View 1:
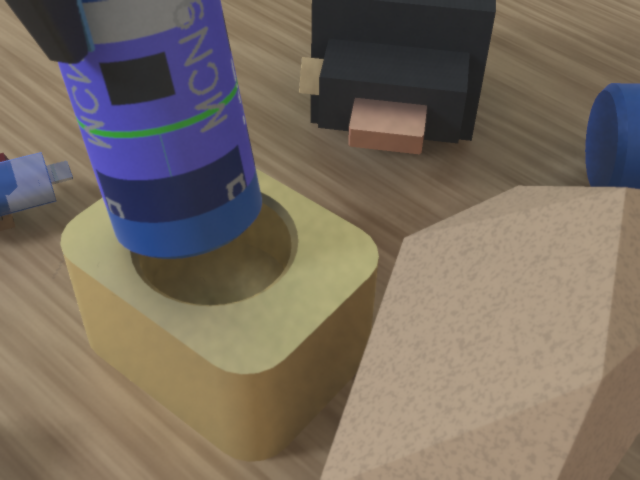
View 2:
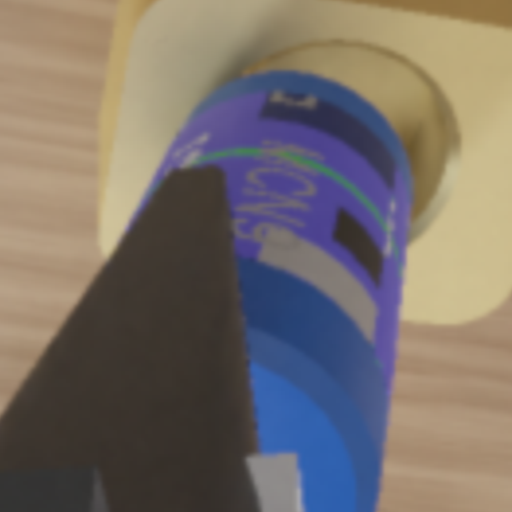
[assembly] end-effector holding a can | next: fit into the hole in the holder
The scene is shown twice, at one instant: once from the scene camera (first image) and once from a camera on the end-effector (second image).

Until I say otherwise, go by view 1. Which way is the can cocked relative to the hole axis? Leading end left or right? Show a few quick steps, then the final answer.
Leading end at (190,220)
30 mm back along its center line: (157,98)
If it were straight, that would be at (176,114)
The difference has a component of 18.0 px left
At about 5.03 px/mm, that's 18.0 / 5.03 = 3.6 mm
Its back end leans asin(3.6 / 30) = 7° that way, so its leading end points right
Final answer: right
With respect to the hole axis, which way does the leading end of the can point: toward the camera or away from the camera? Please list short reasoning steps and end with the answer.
If it were straight, the can would be seen about 45° from end-on
It's seen about 59° from end-on
Its back end leans 59 - 45 = 14° away from the camera, so its leading end points toward the camera
Final answer: toward
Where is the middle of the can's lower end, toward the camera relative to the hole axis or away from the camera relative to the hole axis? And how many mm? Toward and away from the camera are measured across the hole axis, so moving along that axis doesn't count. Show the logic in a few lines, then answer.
View 1: leading end at (190,220), hole at (214,241)
View 2: leading end at (290,181), hole at (329,163)
Let g be the gap along the axis, d the offset away from view 1's camera, and s the offset to the right in view 1
s ≈ -4.8 mm
In view 1 it looks 5.1 mm out along the axis: 0.69 g + 0.73 d + 0.01 s = 5.1
In view 2 it looks 0.9 mm out along the axis: 0.51 g - 0.8 d - 0.32 s = 0.9
Solving: g = 4.0 mm, d = 3.3 mm
Final answer: away, 3.3 mm
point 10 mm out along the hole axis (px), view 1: (211,209)
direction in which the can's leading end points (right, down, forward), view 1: [0.14, 0.81, 0.57]
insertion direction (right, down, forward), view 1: [-0.02, 0.68, 0.74]
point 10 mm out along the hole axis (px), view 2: (340,200)
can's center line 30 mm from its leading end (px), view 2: (258,283)
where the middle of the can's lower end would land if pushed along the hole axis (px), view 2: (286,167)
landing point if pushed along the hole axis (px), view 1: (192,232)
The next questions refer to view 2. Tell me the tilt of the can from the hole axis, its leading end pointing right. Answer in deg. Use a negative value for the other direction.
12
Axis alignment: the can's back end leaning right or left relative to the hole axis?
left
